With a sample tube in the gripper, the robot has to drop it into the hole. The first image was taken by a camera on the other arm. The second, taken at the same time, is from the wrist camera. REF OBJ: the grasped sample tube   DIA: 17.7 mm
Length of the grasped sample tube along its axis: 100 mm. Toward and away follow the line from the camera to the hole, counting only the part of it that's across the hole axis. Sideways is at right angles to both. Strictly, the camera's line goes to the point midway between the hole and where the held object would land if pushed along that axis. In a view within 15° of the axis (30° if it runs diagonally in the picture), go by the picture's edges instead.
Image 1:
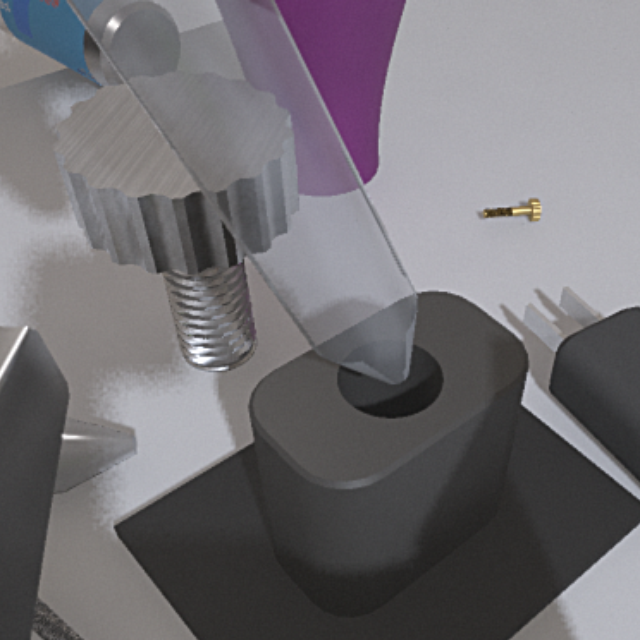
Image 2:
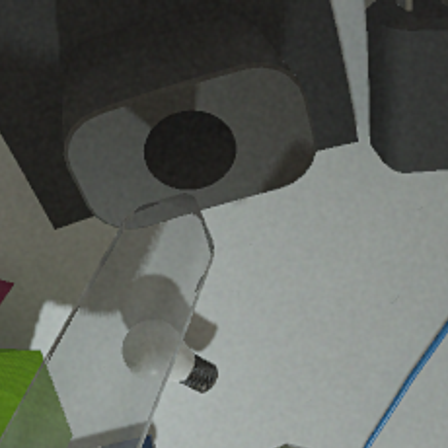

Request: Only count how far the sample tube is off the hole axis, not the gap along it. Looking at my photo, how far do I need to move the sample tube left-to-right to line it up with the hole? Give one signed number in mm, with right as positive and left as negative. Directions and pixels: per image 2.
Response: +3.8 mm
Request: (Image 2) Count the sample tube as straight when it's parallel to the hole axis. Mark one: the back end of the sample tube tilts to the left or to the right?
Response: left
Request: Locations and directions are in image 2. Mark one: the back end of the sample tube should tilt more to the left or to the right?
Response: right
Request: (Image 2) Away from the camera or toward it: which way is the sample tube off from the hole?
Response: away
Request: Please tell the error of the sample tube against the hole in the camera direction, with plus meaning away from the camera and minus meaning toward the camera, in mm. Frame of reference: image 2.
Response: +6.2 mm
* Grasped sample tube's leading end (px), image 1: [396, 373]
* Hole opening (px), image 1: [390, 377]
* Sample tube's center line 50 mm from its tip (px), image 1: [255, 135]
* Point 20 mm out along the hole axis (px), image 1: [392, 293]
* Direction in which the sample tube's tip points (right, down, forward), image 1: [0.29, 0.52, 0.81]
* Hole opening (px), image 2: [190, 151]
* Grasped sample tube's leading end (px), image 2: [186, 202]
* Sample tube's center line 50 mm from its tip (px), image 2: [107, 367]
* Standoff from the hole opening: 9.0 mm
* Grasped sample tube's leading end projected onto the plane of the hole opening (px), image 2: [180, 180]
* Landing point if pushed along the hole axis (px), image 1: [395, 408]
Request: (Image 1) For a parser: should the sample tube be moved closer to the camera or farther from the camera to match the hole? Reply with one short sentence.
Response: It should be moved farther from the camera.
